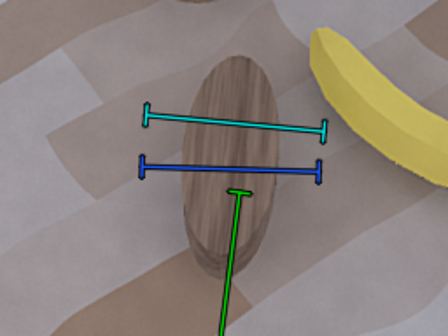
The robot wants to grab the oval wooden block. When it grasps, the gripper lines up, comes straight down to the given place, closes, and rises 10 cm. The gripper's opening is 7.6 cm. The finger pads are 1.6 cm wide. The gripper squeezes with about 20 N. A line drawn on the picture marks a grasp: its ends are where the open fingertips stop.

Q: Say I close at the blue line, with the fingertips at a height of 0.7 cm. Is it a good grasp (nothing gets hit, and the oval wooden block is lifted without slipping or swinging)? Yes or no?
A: Yes
